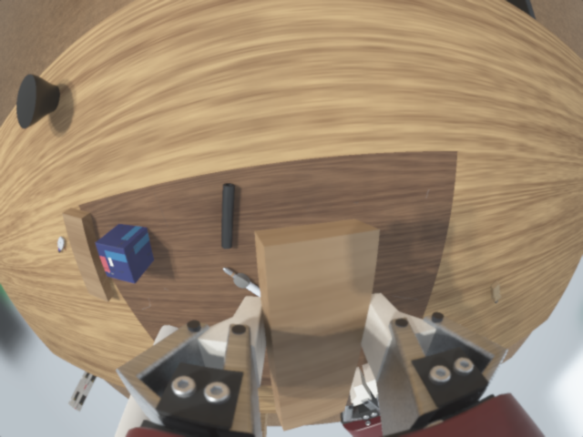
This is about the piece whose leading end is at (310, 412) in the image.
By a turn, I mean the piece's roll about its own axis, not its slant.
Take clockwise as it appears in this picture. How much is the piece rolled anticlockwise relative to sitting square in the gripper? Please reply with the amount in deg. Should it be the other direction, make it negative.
+19
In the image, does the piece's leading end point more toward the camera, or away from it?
Away
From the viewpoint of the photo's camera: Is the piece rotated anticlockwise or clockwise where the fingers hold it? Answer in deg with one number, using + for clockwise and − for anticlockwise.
-19
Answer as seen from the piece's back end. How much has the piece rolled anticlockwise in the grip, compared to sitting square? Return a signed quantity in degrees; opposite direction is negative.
+19
